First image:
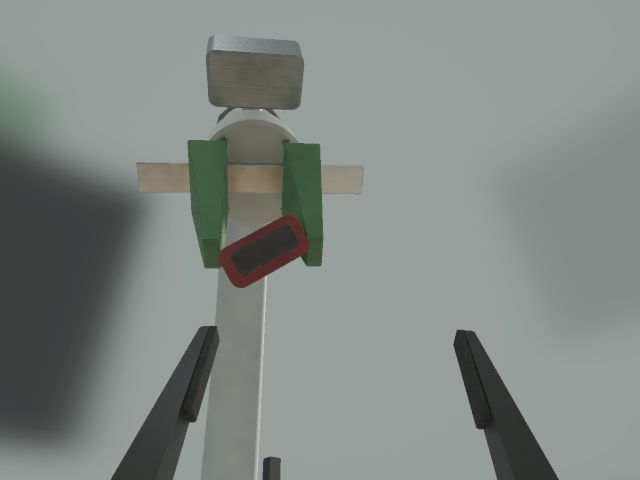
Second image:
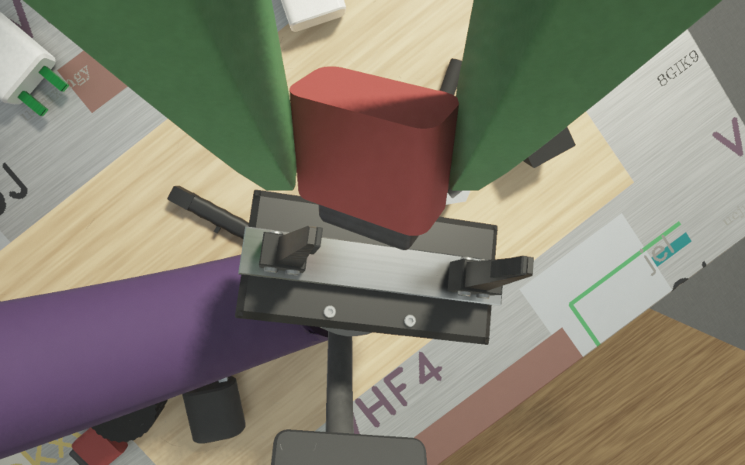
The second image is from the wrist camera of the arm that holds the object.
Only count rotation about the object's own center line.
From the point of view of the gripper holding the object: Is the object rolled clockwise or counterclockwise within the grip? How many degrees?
28° clockwise
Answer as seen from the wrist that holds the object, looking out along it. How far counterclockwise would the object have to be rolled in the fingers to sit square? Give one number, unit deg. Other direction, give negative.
+28
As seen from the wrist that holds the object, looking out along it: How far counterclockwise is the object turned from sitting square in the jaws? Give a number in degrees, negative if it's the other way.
-28
